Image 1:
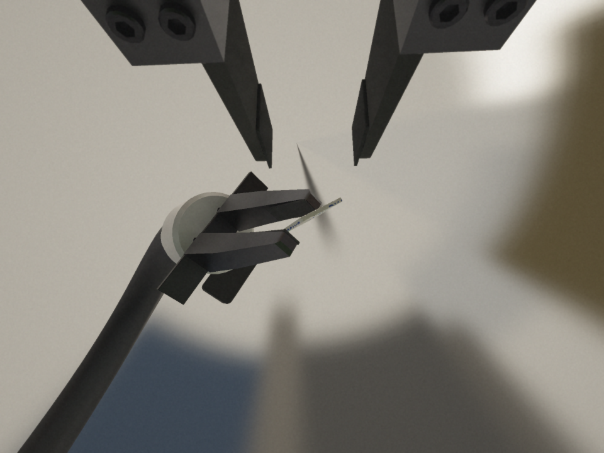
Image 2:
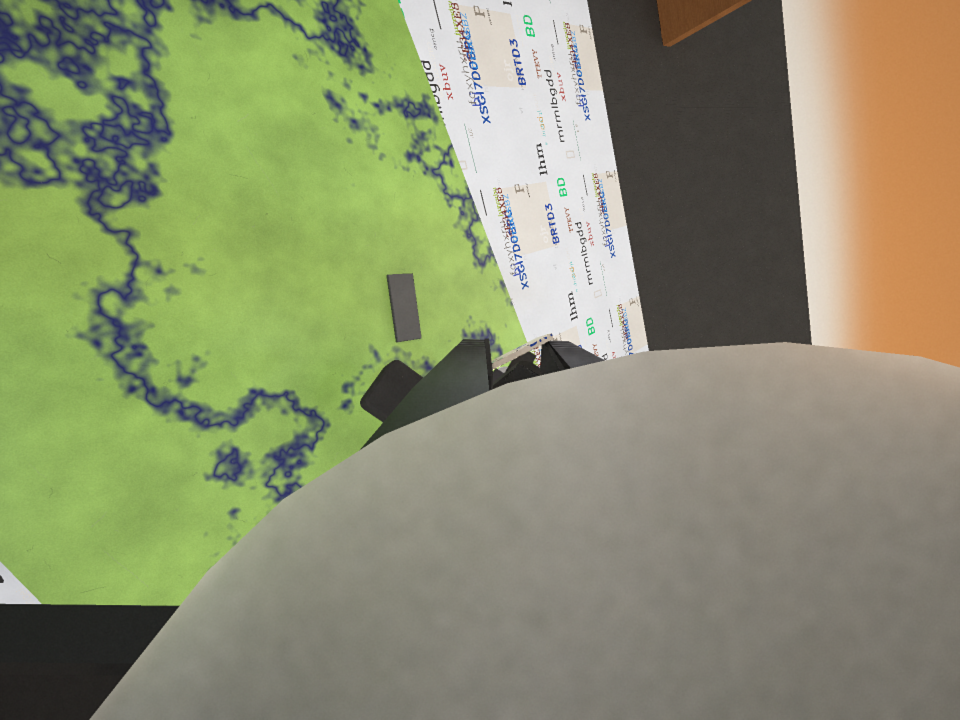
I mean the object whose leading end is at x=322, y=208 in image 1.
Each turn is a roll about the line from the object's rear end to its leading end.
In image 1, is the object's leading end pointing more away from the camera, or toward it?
toward

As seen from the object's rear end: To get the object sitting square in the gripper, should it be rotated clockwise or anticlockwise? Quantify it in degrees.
clockwise, 28 degrees

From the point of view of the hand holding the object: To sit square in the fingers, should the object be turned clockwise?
yes

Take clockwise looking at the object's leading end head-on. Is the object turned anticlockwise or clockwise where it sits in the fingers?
clockwise
